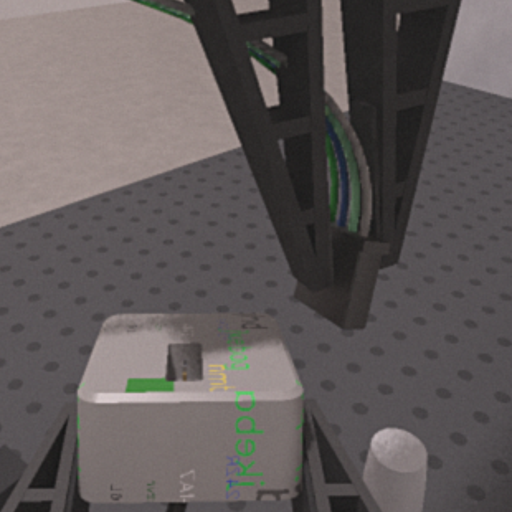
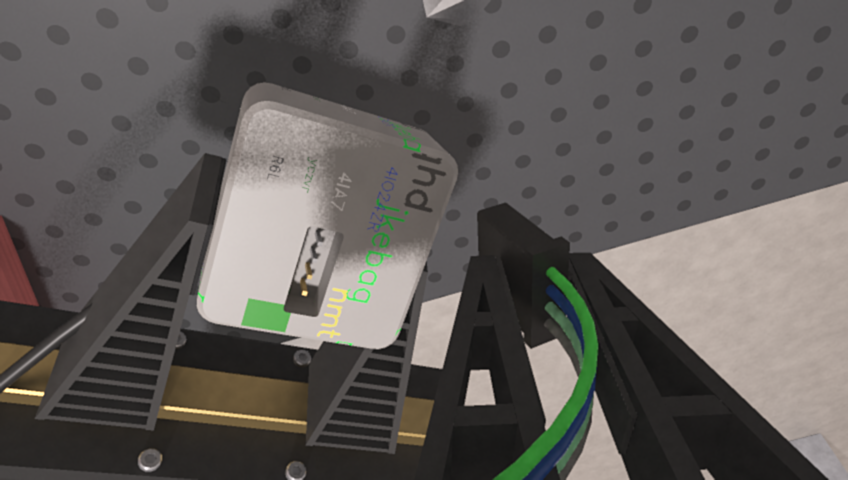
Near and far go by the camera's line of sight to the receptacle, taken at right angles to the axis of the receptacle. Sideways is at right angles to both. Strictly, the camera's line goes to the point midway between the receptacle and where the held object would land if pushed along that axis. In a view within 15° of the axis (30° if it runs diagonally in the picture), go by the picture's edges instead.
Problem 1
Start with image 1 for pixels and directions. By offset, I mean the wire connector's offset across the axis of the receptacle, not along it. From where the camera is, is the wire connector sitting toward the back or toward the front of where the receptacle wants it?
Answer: back
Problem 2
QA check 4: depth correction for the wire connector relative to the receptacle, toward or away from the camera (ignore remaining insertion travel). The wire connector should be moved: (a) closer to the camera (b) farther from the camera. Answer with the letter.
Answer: a
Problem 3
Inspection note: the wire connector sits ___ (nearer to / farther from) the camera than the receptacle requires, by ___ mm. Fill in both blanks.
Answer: Farther from, 15 mm
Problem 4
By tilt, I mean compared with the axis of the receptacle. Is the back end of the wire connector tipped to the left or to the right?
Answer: right
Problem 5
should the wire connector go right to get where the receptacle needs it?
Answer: no
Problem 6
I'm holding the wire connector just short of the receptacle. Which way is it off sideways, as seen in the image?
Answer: Right.
